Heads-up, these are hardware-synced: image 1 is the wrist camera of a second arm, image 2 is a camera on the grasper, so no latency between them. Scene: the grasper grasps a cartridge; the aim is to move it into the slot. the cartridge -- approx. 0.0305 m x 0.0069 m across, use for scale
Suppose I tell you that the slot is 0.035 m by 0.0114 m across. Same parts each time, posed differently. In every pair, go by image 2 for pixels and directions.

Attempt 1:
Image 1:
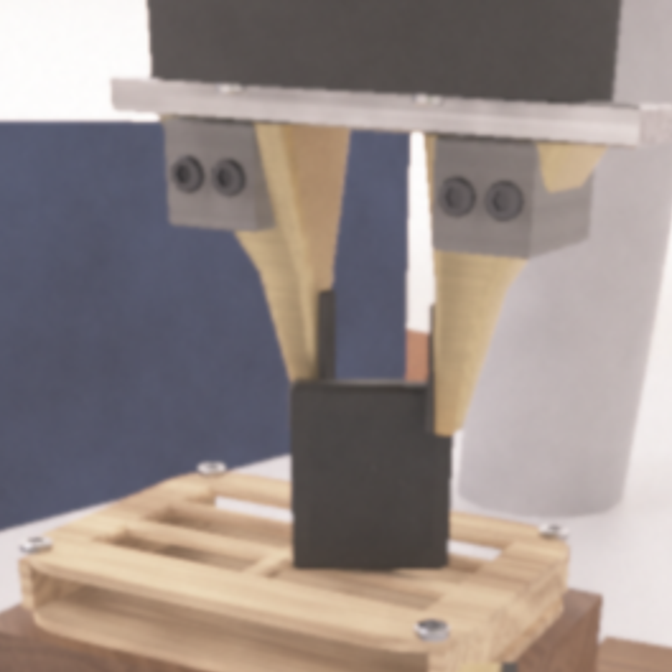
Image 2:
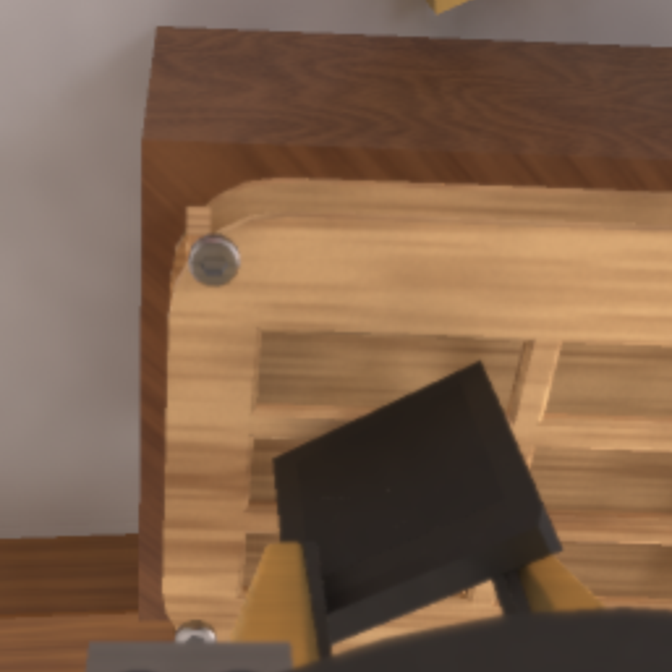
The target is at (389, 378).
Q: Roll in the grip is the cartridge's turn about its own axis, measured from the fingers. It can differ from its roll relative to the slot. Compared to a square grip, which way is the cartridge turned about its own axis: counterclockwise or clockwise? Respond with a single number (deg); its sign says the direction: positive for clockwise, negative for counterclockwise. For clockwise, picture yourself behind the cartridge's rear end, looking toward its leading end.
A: -30

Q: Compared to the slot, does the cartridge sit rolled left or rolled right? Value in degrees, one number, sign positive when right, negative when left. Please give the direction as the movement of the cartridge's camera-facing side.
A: -32

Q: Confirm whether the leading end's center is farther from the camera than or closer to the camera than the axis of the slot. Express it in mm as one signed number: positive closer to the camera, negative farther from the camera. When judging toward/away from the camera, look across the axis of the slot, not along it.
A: -6.0

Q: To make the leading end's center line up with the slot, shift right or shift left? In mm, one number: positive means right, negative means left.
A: 2.5
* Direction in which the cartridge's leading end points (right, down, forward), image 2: [0.00, -0.61, 0.79]

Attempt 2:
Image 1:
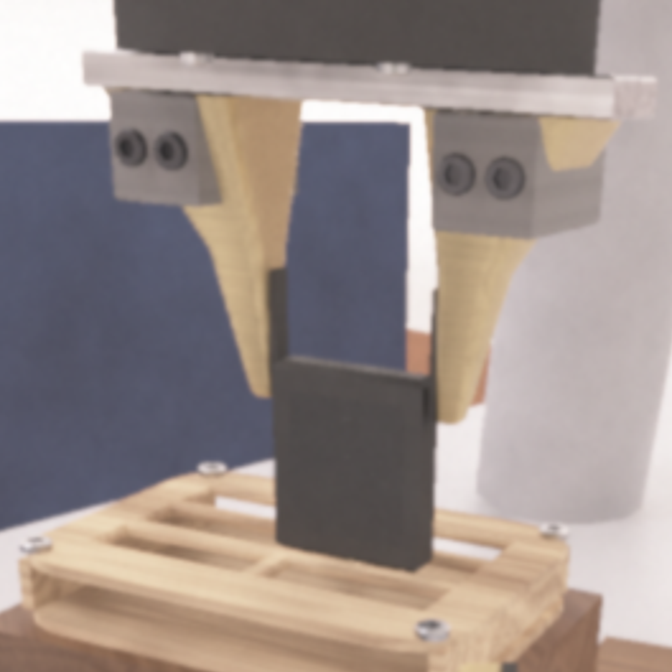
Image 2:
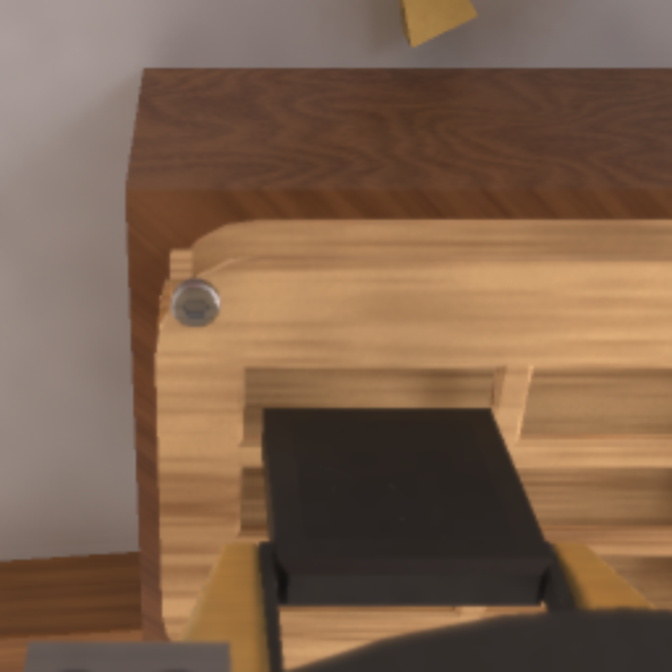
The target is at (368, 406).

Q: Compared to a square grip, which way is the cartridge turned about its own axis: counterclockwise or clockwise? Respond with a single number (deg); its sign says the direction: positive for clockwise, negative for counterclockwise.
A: 0

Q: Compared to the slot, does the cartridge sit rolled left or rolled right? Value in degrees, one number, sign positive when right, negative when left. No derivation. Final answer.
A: 0

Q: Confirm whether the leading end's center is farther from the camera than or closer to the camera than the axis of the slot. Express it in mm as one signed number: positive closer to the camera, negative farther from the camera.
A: 0.0

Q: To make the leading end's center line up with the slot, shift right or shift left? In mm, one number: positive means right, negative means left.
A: 0.0
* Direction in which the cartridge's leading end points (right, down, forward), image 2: [0.00, -0.61, 0.79]

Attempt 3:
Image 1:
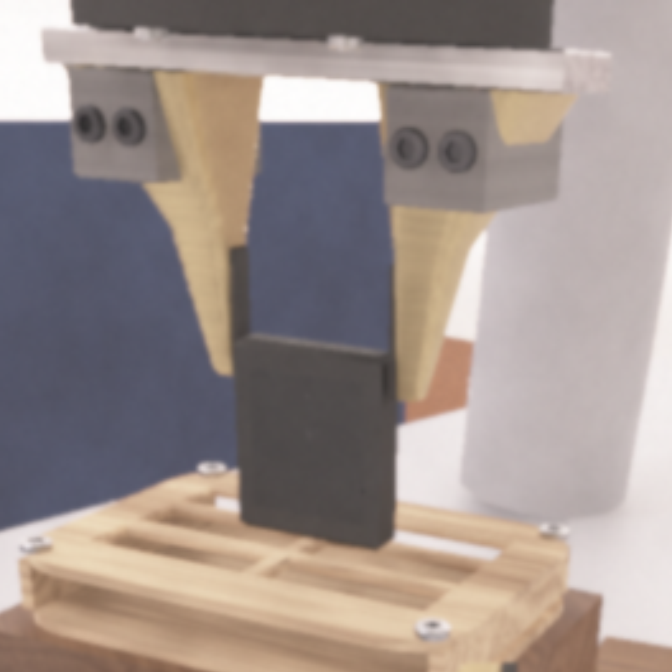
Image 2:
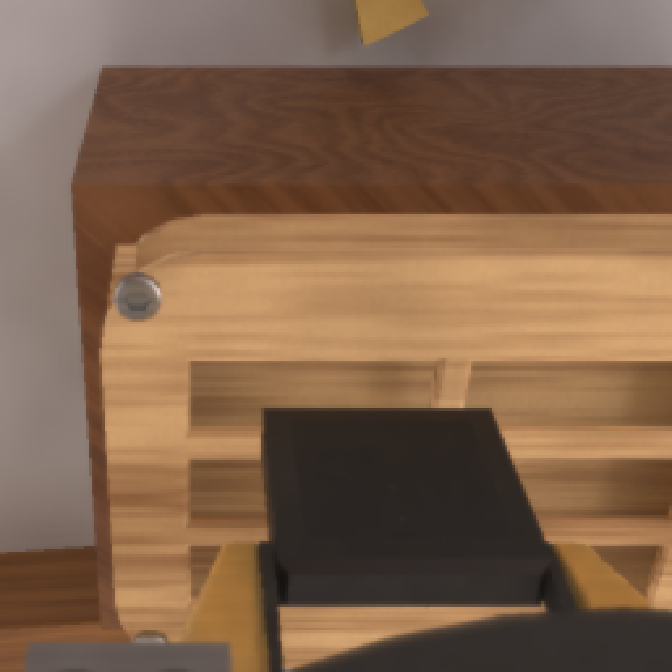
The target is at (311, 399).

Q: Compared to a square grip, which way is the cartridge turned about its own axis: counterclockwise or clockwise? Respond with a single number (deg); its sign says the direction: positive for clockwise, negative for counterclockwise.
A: 0

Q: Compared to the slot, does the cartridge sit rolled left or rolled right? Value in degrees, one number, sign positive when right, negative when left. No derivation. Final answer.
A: 0

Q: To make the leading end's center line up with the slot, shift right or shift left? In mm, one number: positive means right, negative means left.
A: -7.6
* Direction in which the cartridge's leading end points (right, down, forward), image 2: [0.00, -0.61, 0.79]
